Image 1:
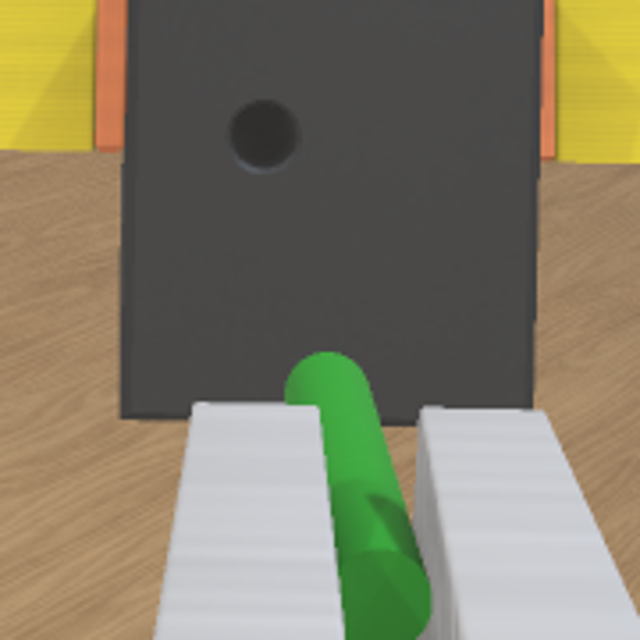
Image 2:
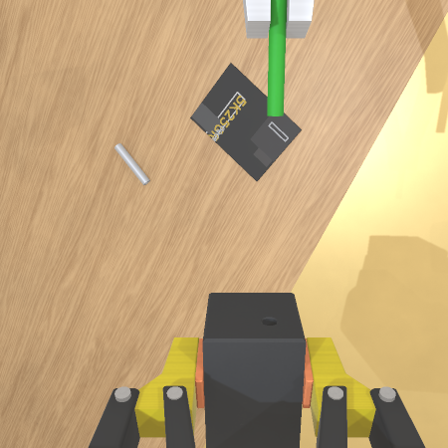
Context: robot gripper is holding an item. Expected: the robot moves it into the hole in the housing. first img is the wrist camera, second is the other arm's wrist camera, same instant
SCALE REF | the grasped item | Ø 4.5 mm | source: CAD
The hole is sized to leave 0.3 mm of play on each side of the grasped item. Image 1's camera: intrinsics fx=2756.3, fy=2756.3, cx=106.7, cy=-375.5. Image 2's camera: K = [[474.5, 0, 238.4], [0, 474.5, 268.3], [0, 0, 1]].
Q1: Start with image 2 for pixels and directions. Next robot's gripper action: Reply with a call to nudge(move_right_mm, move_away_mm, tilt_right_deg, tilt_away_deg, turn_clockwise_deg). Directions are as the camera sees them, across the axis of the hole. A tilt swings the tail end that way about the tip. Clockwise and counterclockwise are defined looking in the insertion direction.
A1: nudge(0.0, -0.2, 0, 0, 0)

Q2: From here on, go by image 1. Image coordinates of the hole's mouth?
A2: x=264, y=136

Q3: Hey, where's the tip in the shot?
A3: x=327, y=394

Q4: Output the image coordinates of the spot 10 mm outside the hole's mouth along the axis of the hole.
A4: x=271, y=165

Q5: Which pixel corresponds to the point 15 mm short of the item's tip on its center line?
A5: x=351, y=490

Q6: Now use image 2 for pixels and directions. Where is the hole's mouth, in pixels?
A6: x=269, y=321

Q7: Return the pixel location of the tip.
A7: x=275, y=115

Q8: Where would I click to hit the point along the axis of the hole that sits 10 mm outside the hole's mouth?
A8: x=270, y=293

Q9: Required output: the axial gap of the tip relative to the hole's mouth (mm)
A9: 64.2

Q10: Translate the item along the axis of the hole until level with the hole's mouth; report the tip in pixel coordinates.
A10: x=269, y=321

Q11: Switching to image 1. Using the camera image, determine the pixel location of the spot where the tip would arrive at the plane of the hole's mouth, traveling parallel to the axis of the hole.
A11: x=264, y=138
